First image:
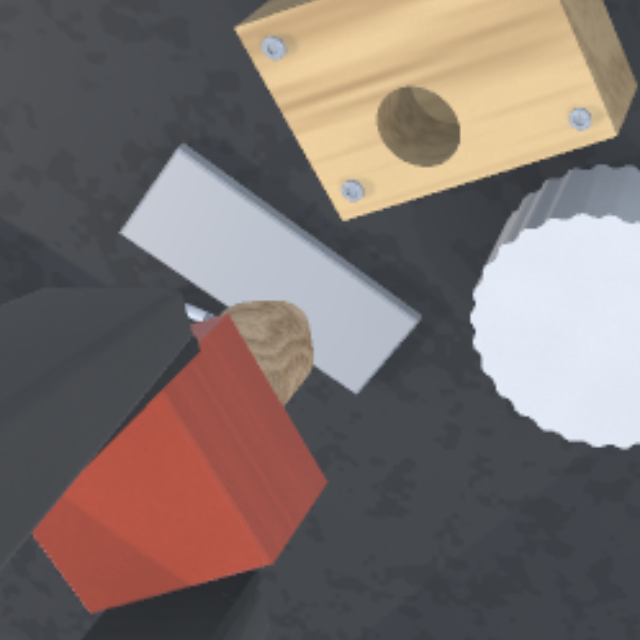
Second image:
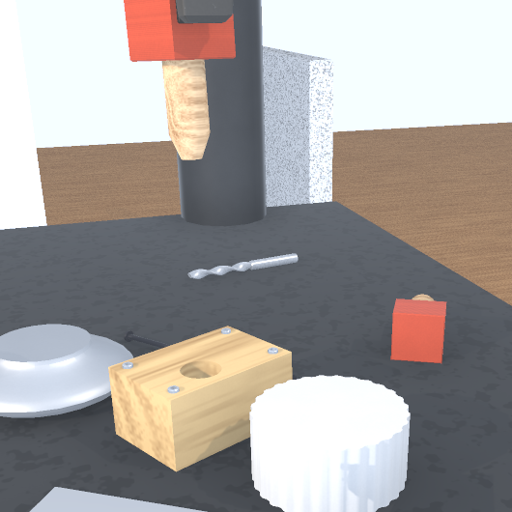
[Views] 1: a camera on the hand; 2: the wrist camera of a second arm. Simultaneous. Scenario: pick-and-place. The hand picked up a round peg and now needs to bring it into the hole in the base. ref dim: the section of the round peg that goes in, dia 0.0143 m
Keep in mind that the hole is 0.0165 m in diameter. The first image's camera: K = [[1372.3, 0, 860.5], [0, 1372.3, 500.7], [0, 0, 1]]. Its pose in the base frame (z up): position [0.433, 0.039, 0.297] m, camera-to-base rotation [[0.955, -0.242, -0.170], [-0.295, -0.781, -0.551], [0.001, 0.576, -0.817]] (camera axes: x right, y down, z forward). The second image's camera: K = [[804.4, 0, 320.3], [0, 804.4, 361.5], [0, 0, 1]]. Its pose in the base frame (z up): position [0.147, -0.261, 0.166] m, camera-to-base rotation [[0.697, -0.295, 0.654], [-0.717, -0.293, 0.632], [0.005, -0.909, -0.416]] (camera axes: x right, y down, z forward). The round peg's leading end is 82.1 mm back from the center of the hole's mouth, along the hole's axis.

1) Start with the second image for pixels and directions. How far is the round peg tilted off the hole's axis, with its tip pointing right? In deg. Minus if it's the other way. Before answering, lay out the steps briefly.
Tip at (191,158)
30 mm back along its center line: (183,68)
If it were straight, that would be at (186,68)
The difference has a component of 2.3 px left
At about 2.99 px/mm, that's 2.3 / 2.99 = 0.8 mm
Its back end leans asin(0.8 / 30) = 2° that way, so its tip points right
So: 2
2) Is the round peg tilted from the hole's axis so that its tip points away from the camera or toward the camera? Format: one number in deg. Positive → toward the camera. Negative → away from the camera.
4
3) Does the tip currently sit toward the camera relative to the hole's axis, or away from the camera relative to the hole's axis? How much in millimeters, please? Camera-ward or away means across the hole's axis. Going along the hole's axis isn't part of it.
0.0 mm
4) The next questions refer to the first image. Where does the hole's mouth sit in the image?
(418,127)
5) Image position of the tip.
(284,323)
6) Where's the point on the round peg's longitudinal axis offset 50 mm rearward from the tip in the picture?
(133,492)
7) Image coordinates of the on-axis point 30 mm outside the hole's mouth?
(375,185)
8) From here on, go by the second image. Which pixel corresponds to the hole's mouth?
(200,369)
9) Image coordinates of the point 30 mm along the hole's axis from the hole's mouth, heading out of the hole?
(196,297)
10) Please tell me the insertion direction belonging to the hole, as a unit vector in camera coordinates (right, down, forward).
[0.00, 0.91, 0.42]
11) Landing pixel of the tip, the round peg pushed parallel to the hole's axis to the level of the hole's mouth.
(204,369)
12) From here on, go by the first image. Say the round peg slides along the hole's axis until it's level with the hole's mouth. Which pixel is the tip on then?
(425,129)
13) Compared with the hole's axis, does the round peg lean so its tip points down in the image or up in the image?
Down
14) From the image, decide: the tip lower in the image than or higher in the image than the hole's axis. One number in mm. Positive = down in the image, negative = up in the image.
0.5
